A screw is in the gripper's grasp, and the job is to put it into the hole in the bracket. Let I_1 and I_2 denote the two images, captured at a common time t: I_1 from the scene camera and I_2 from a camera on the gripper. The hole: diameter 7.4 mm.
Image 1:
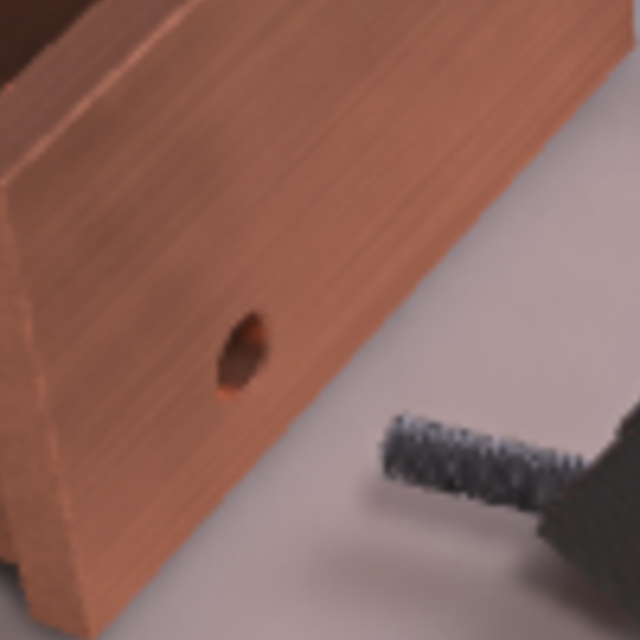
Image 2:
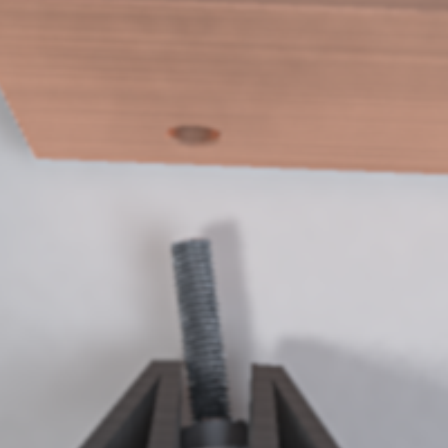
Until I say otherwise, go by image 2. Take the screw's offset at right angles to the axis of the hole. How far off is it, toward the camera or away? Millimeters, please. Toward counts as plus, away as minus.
-4.4 mm
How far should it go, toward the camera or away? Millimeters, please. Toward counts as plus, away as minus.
+4.4 mm
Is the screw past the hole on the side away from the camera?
Yes
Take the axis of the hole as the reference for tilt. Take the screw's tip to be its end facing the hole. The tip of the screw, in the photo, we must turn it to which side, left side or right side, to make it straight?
right
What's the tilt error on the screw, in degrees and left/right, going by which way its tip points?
9° left
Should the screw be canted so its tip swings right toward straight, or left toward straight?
Right
